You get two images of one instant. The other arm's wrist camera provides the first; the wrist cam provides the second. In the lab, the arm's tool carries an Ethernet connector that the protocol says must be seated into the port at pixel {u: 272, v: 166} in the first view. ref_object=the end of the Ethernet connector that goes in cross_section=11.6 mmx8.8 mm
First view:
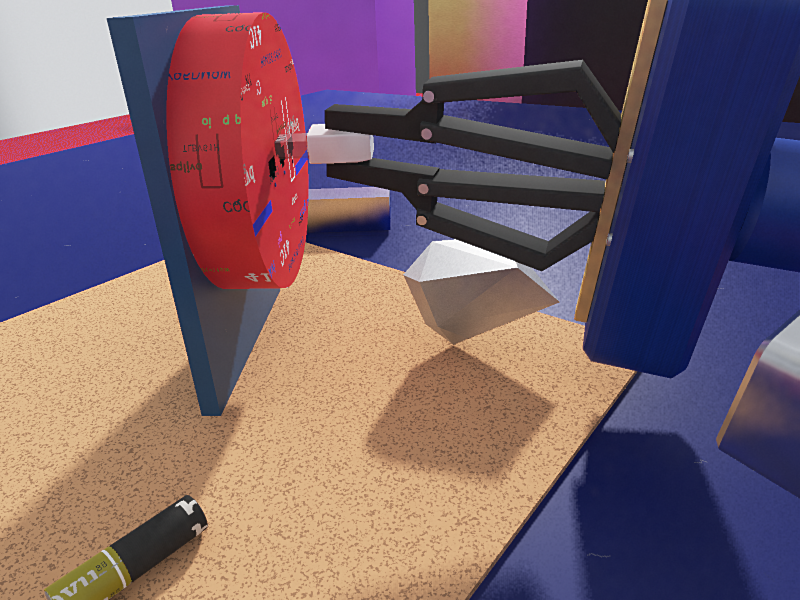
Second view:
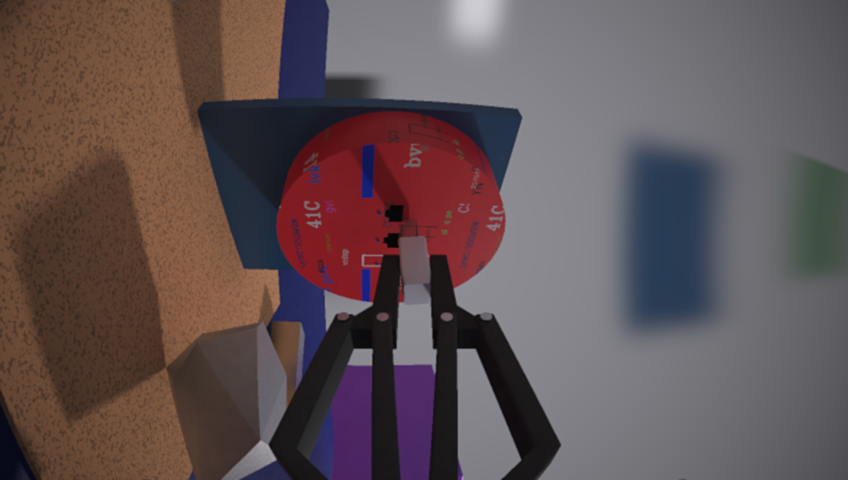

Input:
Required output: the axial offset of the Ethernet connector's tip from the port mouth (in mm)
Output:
2 mm
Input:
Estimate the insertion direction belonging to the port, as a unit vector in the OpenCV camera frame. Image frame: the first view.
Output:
[-1.00, 0.01, 0.05]
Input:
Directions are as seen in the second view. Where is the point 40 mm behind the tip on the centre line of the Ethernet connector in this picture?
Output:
(416, 289)
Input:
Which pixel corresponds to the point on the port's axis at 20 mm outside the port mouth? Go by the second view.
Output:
(397, 243)
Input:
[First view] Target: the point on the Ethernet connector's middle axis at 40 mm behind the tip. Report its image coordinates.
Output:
(365, 141)
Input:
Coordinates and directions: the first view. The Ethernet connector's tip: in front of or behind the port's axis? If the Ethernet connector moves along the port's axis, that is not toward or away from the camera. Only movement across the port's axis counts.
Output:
Behind
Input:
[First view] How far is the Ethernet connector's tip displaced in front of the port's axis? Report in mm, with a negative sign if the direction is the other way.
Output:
-5
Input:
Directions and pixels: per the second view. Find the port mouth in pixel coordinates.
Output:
(396, 213)
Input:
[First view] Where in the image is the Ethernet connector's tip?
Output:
(277, 145)
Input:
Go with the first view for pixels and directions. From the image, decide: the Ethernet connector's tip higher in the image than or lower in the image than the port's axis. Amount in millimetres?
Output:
Higher, 9 mm
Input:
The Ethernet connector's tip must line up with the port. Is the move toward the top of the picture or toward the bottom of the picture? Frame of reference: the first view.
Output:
Down
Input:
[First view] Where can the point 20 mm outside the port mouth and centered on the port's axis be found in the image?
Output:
(316, 165)
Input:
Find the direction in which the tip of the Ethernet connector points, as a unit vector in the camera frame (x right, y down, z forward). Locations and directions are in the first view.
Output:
[-1.00, 0.03, 0.06]
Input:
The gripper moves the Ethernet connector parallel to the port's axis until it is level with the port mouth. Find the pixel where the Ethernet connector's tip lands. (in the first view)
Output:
(273, 145)
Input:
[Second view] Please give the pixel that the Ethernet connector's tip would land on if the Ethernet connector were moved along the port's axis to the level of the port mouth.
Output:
(409, 224)
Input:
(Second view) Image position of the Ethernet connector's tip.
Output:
(409, 226)
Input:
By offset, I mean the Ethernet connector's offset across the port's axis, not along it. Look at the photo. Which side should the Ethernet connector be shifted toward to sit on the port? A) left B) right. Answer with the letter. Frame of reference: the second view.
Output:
A
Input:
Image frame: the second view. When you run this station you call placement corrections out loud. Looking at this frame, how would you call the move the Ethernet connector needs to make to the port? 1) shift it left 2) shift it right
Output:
1
